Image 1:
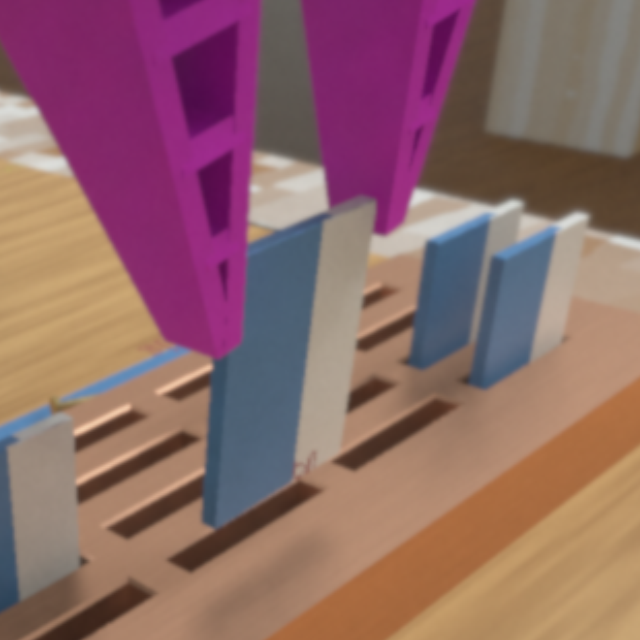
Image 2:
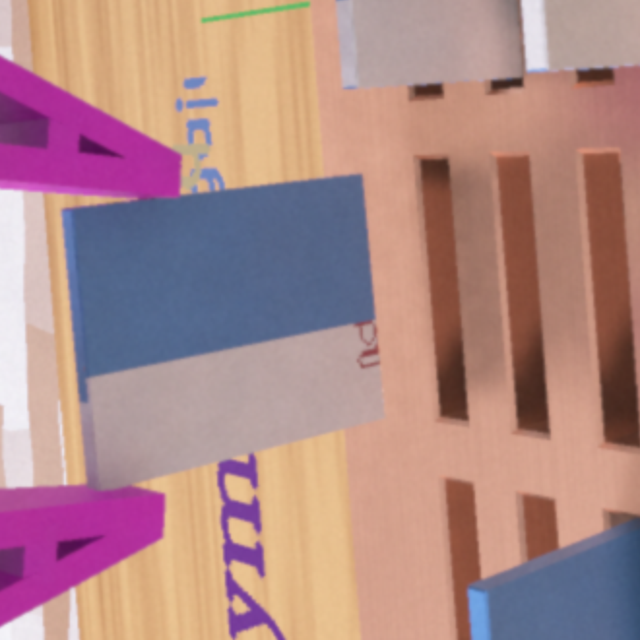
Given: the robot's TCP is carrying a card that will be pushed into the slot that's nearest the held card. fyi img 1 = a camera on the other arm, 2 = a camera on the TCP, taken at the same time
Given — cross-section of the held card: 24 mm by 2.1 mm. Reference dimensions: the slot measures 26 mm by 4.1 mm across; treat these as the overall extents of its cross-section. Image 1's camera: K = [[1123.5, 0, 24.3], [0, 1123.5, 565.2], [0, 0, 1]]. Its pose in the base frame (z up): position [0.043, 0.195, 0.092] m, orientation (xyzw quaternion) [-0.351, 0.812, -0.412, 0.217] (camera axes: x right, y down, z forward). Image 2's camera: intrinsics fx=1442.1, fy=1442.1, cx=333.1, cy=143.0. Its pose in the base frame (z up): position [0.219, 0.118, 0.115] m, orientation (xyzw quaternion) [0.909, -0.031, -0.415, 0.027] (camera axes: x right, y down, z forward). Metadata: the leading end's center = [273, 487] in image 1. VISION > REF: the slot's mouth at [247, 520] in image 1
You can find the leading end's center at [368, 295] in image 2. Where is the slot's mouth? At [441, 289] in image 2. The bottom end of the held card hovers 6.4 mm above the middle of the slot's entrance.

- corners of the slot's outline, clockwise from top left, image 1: [164, 557], [299, 476], [324, 487], [190, 570]
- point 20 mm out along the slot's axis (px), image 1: [256, 374]
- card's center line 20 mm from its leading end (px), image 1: [290, 332]
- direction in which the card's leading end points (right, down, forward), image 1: [0.04, 0.81, 0.59]
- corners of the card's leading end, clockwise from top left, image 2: [350, 173], [364, 173], [386, 418], [372, 415]
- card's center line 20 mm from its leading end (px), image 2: [197, 327]
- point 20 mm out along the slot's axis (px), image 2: [284, 321]
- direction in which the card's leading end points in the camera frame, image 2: [0.78, -0.08, 0.62]
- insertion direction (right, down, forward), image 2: [0.75, -0.08, 0.65]
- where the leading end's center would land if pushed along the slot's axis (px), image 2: [415, 286]
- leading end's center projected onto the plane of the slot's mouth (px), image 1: [269, 532]

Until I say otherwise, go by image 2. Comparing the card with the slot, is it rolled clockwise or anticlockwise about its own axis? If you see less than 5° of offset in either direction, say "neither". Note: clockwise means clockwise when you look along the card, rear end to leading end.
neither

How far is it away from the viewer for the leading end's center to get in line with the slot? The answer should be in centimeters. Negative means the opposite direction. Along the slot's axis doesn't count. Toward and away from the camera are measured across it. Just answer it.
-0.35

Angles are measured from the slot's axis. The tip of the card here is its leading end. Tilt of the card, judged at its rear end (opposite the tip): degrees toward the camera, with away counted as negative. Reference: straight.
-2°
